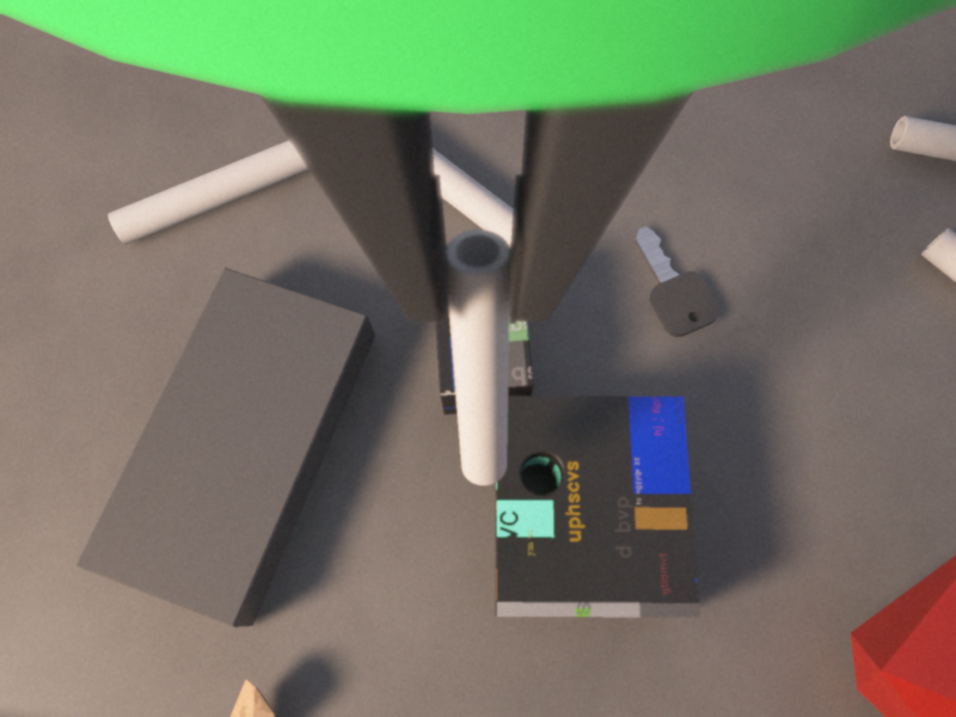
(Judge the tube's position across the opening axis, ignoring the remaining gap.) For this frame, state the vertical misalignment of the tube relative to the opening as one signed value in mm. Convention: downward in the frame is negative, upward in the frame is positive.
-1 mm

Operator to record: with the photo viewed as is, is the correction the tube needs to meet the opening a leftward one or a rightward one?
Rightward

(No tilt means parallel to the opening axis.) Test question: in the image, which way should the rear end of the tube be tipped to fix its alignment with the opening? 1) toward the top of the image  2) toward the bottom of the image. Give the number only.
2

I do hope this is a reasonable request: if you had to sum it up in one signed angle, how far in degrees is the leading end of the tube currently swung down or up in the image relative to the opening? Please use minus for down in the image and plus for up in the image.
-18°

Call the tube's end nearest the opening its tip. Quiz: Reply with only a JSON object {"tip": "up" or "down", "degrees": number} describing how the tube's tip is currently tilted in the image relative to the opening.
{"tip": "down", "degrees": 18}
